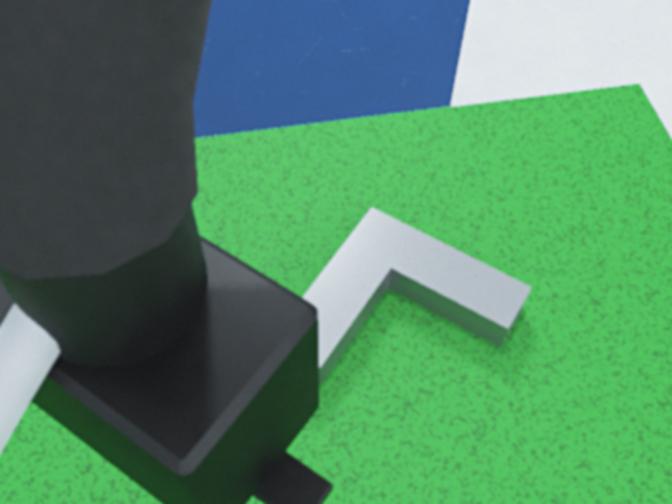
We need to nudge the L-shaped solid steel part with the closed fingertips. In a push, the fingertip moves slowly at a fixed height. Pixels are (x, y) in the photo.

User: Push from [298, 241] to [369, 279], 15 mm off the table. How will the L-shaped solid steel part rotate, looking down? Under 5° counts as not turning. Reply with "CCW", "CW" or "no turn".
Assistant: no turn
